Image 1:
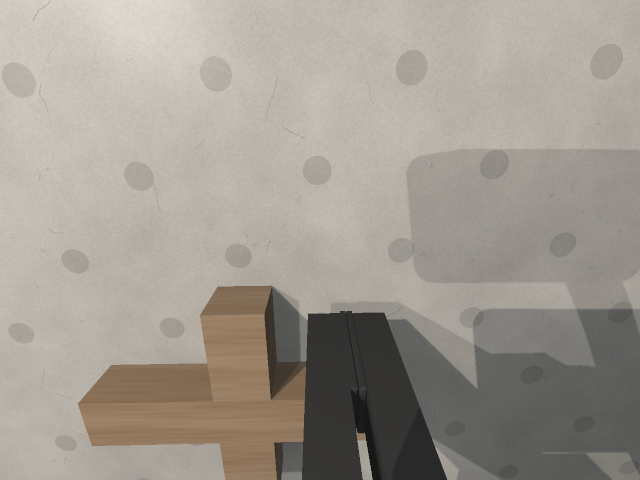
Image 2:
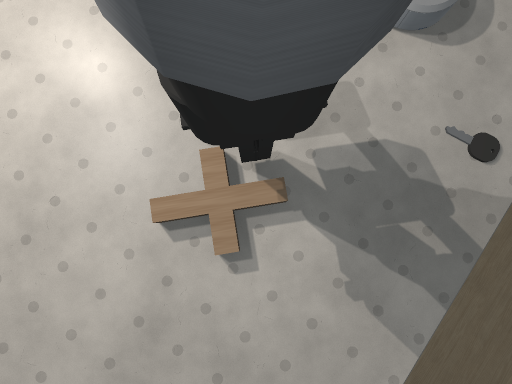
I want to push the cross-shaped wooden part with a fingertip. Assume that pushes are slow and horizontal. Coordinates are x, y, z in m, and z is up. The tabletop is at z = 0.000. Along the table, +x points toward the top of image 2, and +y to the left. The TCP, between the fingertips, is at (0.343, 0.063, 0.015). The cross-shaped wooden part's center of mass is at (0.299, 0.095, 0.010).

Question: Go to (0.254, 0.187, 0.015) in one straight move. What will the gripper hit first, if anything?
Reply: The cross-shaped wooden part
